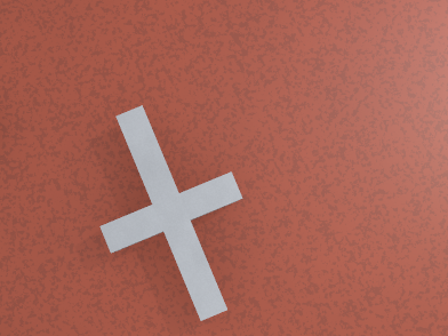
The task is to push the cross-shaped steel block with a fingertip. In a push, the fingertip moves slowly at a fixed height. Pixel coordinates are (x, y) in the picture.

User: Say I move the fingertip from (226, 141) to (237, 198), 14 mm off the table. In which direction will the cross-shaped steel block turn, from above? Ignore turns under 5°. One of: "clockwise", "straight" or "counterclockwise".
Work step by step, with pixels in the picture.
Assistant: In the picture, it goes mostly down.
The center of mass is at (171, 213).
The push's line passes right of the center of mass.
Pushing down, right of the center of mass, turns it clockwise.
Answer: clockwise
